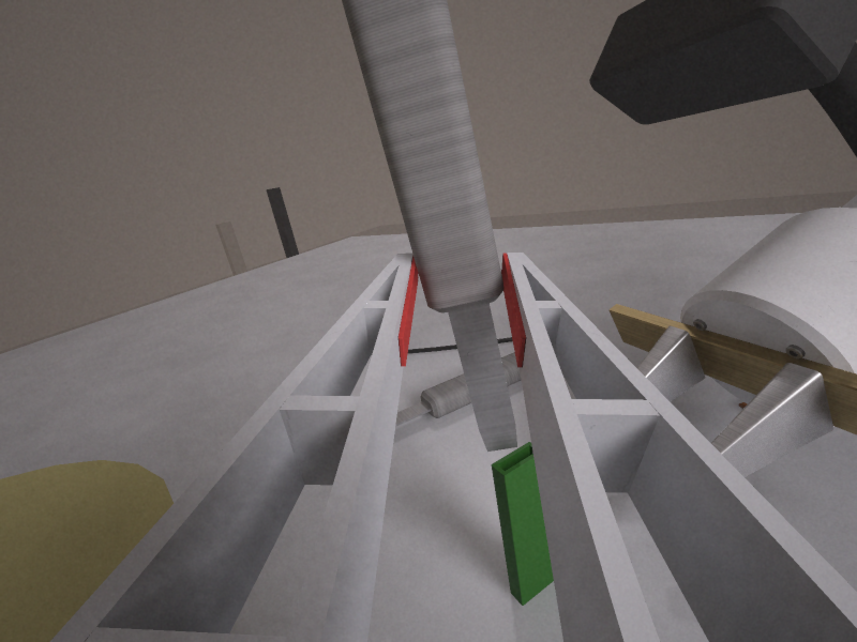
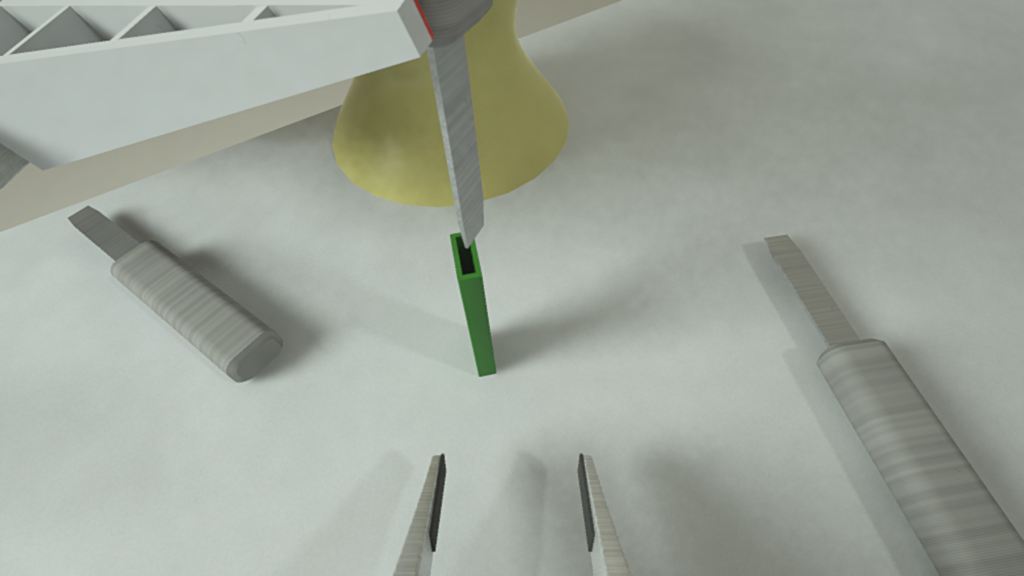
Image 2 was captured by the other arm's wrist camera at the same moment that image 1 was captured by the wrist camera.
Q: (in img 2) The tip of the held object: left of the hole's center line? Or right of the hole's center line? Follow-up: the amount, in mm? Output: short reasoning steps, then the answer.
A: Lower end at (474, 236), hole at (465, 254)
Gap along the axis ≈ 2.8 mm
Pushed straight in, it lands at (476, 244)
Its miss has a component of 12.2 px right
Scale that way ≈ 4.2 px/mm
Offset = 12.2 / 4.2 = 2.9 mm
Answer: right, 2.9 mm
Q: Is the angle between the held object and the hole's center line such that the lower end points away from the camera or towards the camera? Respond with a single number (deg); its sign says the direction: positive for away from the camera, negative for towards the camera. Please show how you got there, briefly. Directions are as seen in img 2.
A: If it were straight, the held object would be seen about 42° from end-on
It's seen about 48° from end-on
Its top leans 48 - 42 = 6° away from the camera, so its lower end points towards the camera
Answer: -6
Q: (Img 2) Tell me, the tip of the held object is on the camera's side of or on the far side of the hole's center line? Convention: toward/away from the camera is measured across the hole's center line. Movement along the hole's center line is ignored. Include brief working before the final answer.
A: Img 2: lower end at (474, 236), hole at (465, 254)
Img 1: lower end at (502, 448), hole at (517, 457)
Let g be the gap along the axis, d the offset away from img 2's camera, and s the offset to the right in img 2
s ≈ 2.9 mm
In img 2 it looks 3.8 mm out along the axis: 0.65 g + 0.76 d - 0.02 s = 3.8
In img 1 it looks 2.7 mm out along the axis: 0.77 g - 0.38 d + 0.52 s = 2.7
Solving: g = 2.9 mm, d = 2.6 mm
Answer: far side
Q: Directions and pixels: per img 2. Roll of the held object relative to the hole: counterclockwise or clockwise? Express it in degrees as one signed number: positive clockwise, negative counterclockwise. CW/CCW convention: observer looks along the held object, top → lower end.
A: 35
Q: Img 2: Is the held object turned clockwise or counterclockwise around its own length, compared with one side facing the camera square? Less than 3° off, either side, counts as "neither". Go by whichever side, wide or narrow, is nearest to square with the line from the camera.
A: clockwise
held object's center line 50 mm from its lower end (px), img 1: (463, 285)
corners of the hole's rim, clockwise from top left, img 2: (455, 236), (468, 234), (476, 272), (462, 275)
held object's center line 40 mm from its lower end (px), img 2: (449, 64)
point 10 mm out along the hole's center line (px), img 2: (460, 225)
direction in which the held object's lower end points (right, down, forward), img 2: [0.05, 0.65, 0.76]
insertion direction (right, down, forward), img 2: [0.04, 0.58, 0.81]
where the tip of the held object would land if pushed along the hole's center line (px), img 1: (503, 456)
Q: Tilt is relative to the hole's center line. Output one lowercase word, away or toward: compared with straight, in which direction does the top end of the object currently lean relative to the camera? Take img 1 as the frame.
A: toward
